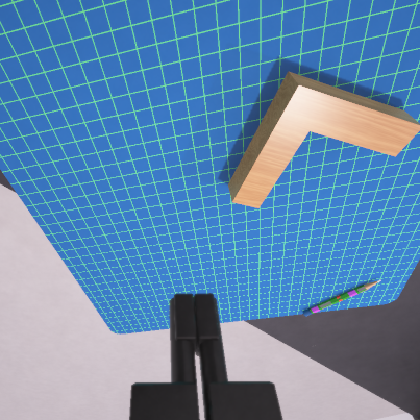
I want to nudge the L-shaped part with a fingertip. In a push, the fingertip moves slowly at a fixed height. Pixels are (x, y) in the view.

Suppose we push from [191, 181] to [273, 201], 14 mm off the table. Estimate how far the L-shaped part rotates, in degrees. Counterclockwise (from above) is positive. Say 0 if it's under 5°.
31
